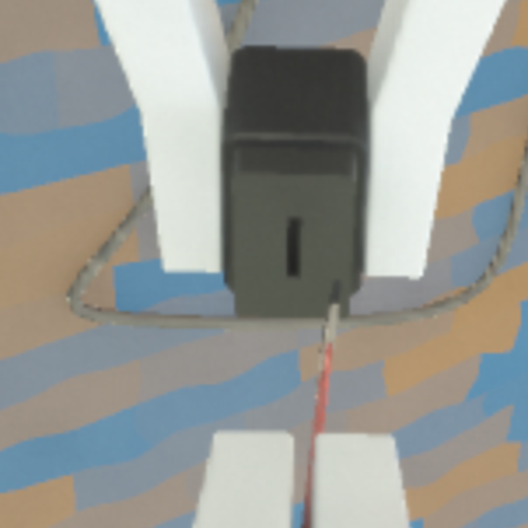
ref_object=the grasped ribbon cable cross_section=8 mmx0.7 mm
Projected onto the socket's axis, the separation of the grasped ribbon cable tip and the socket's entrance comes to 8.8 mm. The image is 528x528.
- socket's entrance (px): (292, 249)
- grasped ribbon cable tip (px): (331, 307)
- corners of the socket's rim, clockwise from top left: (287, 219), (299, 219), (298, 278), (286, 278)
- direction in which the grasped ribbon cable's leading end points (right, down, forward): [0.07, -0.69, 0.72]
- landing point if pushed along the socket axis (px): (332, 256)
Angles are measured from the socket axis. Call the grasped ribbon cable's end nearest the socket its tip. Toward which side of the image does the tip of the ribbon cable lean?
Right
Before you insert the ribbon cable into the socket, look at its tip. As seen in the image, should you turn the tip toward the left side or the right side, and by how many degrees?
The left side, 4 degrees
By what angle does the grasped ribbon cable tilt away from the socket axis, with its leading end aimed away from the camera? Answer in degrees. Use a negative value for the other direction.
0
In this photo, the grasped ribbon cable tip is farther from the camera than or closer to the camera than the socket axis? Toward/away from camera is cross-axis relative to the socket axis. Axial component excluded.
farther
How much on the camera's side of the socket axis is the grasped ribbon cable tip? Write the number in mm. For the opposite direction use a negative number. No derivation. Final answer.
-1
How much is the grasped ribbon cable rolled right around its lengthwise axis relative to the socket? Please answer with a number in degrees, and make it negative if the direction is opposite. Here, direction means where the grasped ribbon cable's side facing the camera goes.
+8
